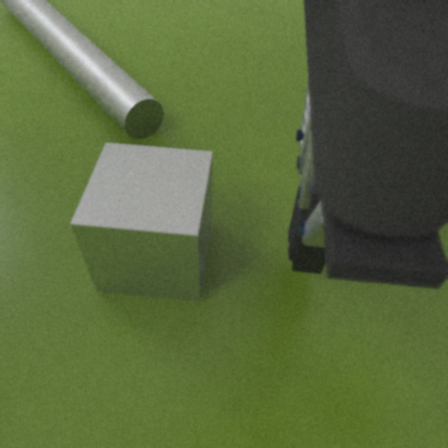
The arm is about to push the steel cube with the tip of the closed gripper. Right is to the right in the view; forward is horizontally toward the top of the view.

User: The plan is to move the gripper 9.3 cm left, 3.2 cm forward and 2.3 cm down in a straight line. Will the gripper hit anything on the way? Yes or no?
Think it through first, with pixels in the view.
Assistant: Path of the gripper's tip: [306, 247] to [98, 220]
Height above the table: 1.5 cm to -0.8 cm
After 3.4 cm, a finger hits the steel cube at [198, 221].
Answer: Yes
